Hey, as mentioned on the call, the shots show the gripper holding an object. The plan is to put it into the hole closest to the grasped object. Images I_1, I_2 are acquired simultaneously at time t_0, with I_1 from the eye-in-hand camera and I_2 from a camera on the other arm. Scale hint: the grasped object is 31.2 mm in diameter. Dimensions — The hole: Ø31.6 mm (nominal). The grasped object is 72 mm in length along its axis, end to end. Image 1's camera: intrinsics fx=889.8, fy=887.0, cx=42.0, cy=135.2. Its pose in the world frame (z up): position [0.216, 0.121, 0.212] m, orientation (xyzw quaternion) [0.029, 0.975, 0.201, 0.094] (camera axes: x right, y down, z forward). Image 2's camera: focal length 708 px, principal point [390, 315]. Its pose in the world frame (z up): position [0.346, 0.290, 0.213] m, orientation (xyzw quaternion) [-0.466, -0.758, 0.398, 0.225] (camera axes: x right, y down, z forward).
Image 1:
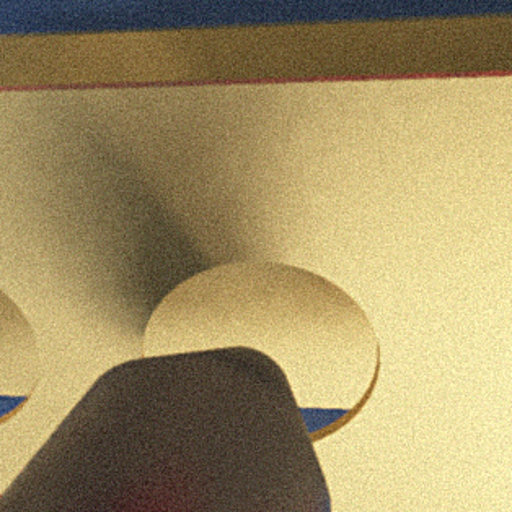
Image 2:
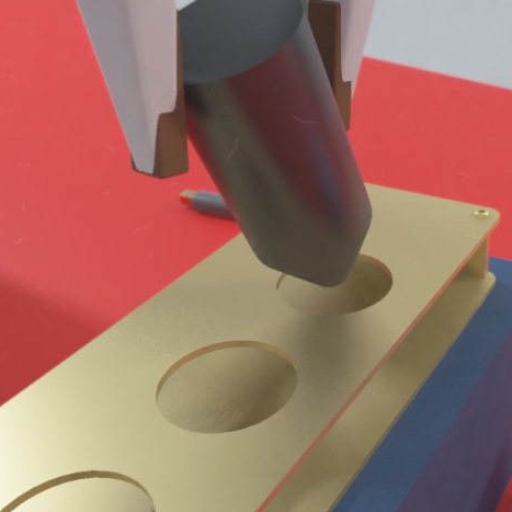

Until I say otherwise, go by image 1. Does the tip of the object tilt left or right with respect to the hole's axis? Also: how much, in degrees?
Right, 21°
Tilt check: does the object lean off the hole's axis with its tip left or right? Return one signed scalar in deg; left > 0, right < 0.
-21
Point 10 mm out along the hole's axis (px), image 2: [332, 249]
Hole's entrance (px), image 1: [258, 360]
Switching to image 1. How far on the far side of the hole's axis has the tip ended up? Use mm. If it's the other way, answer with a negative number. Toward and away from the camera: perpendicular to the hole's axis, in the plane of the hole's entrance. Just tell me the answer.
0.2
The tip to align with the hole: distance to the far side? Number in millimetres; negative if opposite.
-0.2
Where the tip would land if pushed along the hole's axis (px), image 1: [248, 362]
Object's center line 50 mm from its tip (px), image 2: [265, 122]
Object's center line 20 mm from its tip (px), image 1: [191, 480]
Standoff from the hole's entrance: 4.1 mm
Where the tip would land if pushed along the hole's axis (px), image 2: [333, 284]
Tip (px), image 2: [332, 271]
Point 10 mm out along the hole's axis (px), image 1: [261, 410]
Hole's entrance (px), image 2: [334, 281]
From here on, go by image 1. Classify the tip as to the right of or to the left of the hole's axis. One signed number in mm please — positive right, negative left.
-1.3
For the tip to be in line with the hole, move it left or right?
Right
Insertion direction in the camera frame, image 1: [0.17, -0.40, 0.90]
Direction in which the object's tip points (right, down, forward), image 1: [0.52, -0.35, 0.78]
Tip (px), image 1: [249, 381]
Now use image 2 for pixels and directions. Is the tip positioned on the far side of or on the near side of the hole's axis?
Near side
